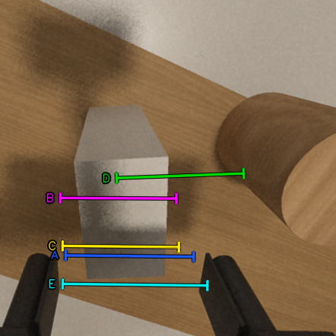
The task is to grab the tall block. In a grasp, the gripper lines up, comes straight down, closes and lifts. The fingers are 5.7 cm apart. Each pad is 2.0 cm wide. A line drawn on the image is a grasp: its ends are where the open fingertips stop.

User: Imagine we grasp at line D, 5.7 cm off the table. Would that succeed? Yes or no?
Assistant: No
